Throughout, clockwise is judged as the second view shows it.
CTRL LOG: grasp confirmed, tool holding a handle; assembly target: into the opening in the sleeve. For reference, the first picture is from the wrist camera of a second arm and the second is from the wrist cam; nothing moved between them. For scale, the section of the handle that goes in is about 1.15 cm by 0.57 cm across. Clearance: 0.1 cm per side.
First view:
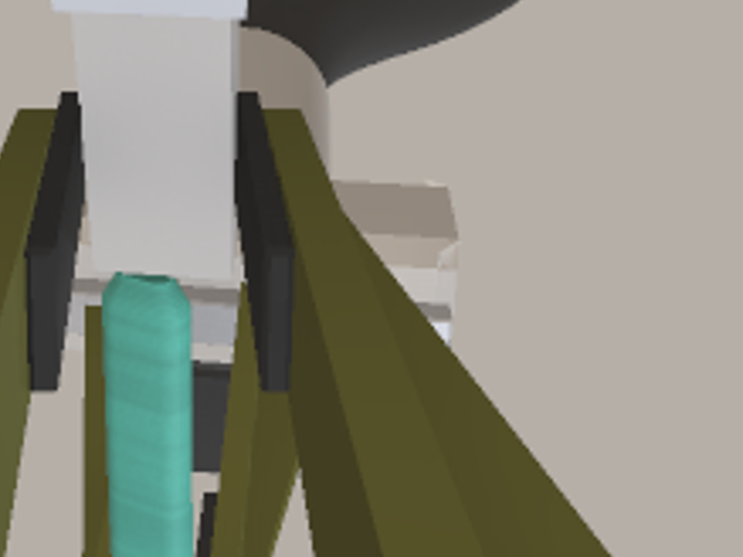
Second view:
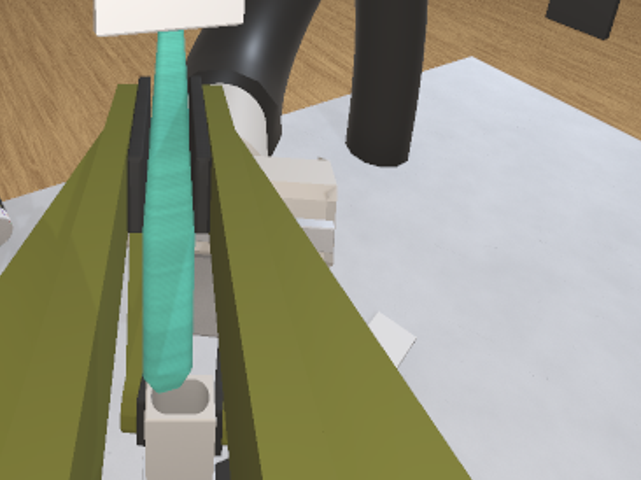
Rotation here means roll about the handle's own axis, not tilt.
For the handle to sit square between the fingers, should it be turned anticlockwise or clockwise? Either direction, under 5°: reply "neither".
clockwise
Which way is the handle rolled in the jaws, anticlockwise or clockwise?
anticlockwise
